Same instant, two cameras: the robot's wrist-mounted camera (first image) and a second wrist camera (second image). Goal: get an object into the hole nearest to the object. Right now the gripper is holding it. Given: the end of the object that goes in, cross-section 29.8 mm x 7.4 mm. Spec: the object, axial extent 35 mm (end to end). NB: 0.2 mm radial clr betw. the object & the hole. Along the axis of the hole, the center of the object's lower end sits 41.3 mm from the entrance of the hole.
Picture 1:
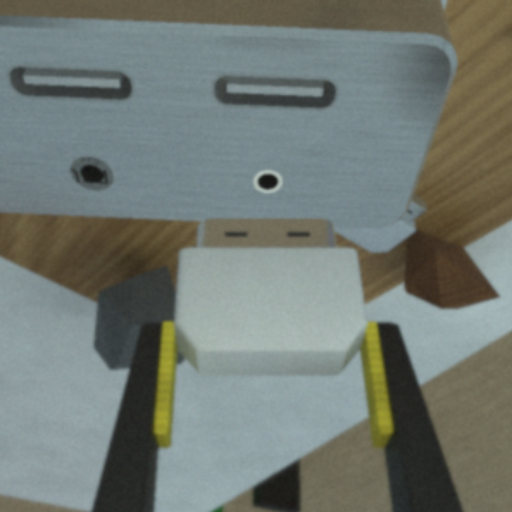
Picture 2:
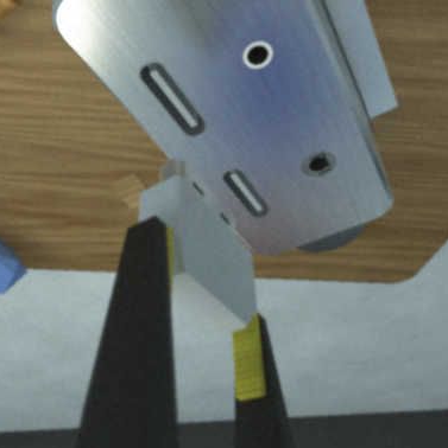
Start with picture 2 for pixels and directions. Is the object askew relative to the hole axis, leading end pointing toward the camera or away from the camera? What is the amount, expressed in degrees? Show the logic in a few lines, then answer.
If it were straight, the object would be seen about 48° from end-on
It's seen about 46° from end-on
Its tail end leans 48 - 46 = 2° toward the camera, so its leading end points away from the camera
Answer: away, 2°
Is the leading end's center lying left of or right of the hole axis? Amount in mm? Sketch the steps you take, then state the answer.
Leading end at (199, 196), hole at (174, 102)
Gap along the axis ≈ 41.3 mm
Pushed straight in, it lands at (193, 95)
Its miss has a component of 19.0 px right
Scale that way ≈ 3.24 px/mm
Offset = 19.0 / 3.24 = 5.9 mm
Answer: right, 5.9 mm
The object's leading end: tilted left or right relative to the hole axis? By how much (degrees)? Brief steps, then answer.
Leading end at (199, 196)
30 mm back along its center line: (202, 290)
If it were straight, that would be at (204, 293)
The difference has a component of 2.8 px left
At about 4.31 px/mm, that's 2.8 / 4.31 = 0.6 mm
Its tail end leans asin(0.6 / 30) = 1° that way, so its leading end points right
Answer: right, 1°
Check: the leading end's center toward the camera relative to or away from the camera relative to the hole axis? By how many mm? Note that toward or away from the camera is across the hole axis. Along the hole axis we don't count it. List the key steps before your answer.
Picture 2: leading end at (199, 196), hole at (174, 102)
Picture 1: leading end at (265, 230), hole at (274, 92)
Let g be the gap along the axis, d the offset away from picture 2's camera, and s the offset to the right in picture 2
s ≈ 5.8 mm
In picture 2 it looks 23.5 mm out along the axis: 0.61 g + 0.79 d - 0.02 s = 23.5
In picture 1 it looks 27.7 mm out along the axis: 0.55 g - 0.46 d + 0.69 s = 27.7
Solving: g = 41.4 mm, d = -2.1 mm
Answer: toward, 2.1 mm
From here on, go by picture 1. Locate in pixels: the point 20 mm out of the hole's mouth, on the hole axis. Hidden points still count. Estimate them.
(274, 144)
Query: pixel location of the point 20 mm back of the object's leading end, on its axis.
(268, 302)
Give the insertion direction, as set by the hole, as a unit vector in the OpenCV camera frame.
[0.04, -0.84, 0.55]
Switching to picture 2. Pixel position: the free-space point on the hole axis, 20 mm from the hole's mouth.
(176, 147)
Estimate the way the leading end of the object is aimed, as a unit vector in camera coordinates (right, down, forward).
[0.00, -0.84, 0.55]
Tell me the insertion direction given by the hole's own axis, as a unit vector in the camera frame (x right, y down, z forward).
[-0.02, -0.85, 0.52]
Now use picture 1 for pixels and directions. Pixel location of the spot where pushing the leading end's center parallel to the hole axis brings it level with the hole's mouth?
(268, 113)
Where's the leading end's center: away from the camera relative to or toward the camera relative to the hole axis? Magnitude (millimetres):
away, 6.0 mm
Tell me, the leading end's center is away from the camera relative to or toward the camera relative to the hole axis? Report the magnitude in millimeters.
away, 6.0 mm
